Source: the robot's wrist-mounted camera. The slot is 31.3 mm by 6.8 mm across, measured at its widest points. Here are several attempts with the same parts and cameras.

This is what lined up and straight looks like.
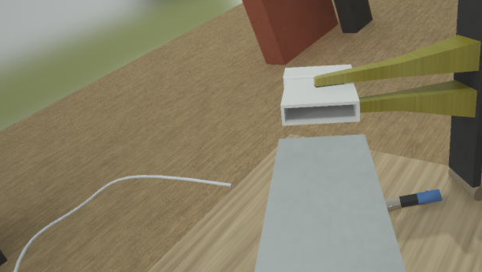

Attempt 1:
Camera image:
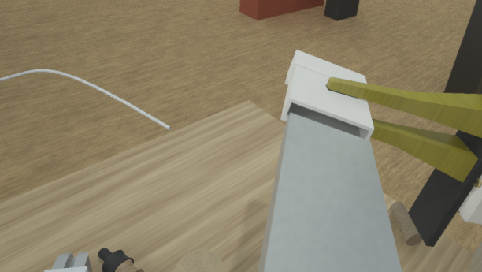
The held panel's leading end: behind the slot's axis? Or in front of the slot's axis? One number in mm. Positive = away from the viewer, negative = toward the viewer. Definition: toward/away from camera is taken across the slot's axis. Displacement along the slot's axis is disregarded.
0.2
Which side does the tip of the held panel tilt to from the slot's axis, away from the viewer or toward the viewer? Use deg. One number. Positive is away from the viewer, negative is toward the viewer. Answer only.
0.1
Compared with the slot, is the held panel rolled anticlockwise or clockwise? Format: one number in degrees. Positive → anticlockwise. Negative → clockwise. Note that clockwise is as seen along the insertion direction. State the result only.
0.0
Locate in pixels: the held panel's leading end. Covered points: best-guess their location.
(327, 133)
